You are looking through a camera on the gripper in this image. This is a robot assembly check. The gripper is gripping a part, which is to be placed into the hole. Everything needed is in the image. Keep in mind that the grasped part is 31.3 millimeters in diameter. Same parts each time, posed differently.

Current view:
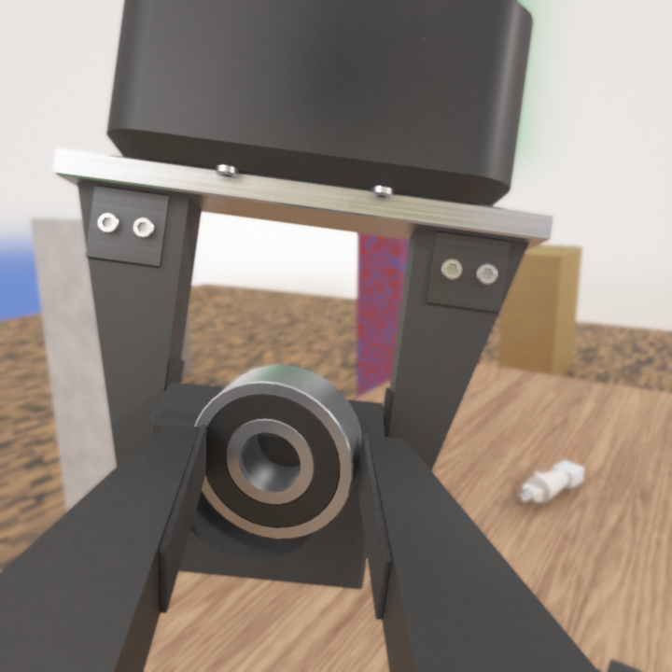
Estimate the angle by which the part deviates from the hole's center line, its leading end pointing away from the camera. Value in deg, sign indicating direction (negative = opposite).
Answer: +9
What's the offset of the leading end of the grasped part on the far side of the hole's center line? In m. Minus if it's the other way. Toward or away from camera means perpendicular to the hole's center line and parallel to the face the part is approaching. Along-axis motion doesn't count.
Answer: -0.0227
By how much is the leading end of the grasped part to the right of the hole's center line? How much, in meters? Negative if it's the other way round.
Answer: +0.0043
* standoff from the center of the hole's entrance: 0.0041 m

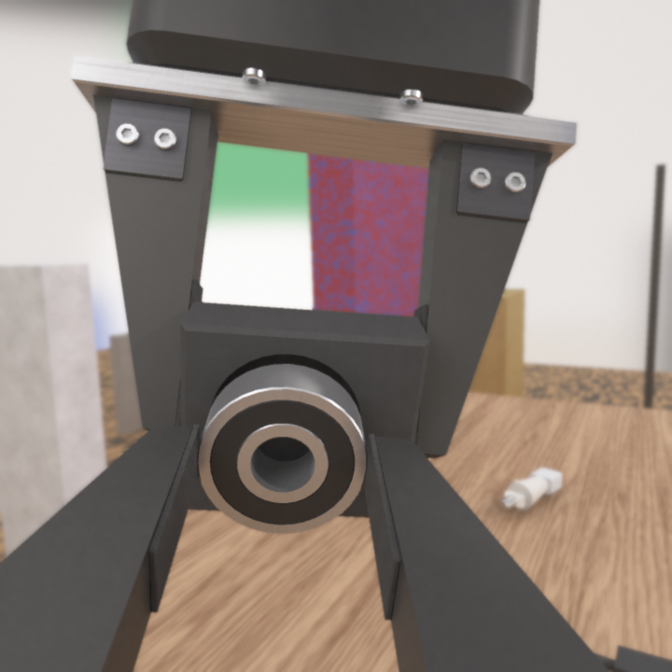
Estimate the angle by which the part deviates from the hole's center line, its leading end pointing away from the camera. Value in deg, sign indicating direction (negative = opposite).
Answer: 0
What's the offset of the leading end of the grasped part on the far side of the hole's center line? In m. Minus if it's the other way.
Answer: 0.0000
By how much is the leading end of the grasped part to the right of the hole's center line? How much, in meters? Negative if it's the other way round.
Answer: 0.0000
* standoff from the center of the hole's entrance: 0.0048 m

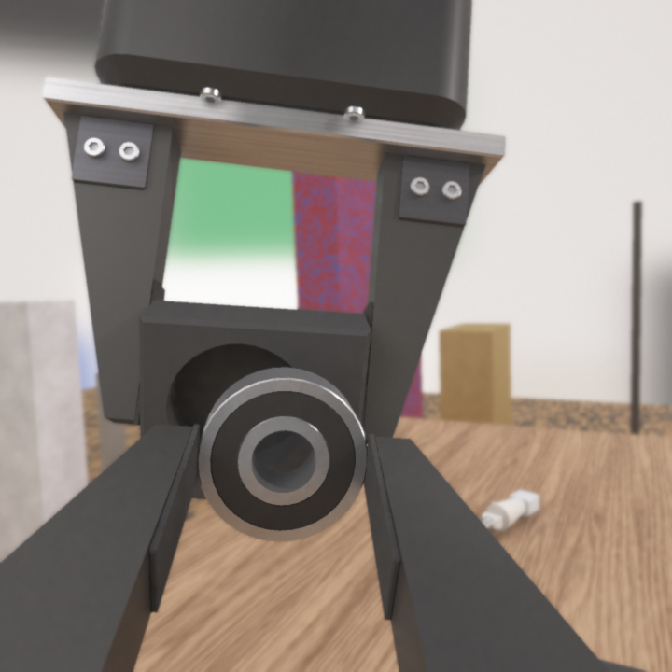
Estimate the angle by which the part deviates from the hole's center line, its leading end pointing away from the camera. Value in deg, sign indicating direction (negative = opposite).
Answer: +9
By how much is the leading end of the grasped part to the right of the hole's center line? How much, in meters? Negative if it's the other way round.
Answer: +0.0100
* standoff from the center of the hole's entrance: 0.0143 m

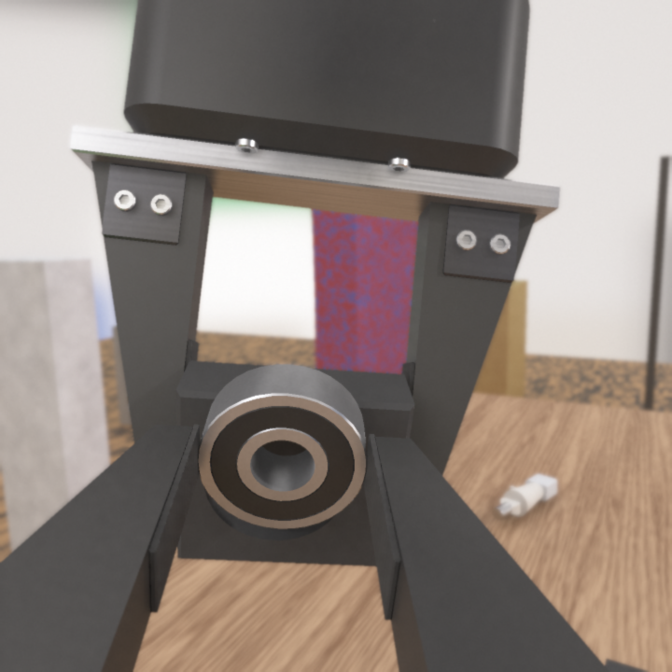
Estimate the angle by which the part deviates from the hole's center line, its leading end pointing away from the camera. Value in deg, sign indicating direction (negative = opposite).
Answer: -5
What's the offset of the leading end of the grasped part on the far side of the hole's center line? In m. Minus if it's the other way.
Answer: -0.0156
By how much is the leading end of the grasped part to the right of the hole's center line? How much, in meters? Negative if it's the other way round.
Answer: +0.0010
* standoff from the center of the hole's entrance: 0.0053 m

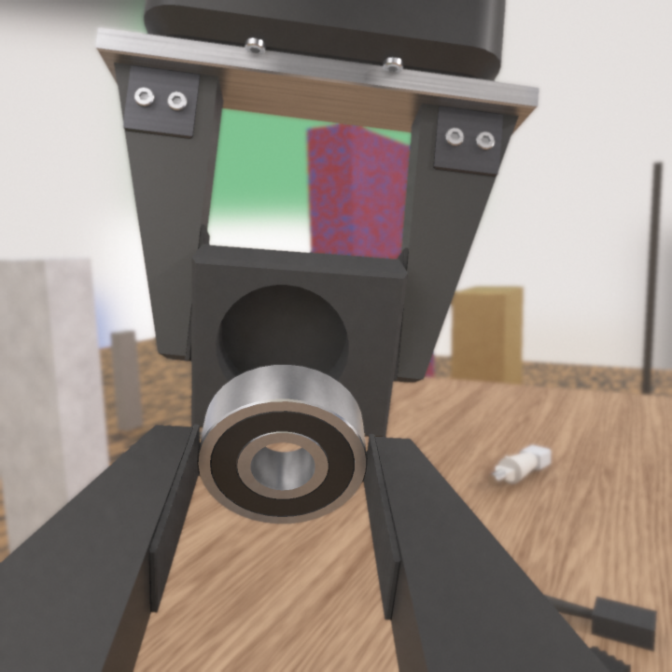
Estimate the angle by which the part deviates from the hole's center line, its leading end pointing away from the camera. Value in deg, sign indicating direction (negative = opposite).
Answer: -12
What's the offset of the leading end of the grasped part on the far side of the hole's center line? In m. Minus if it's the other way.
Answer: +0.0064
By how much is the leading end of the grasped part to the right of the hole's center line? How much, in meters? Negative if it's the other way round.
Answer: +0.0019
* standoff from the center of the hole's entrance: 0.0273 m
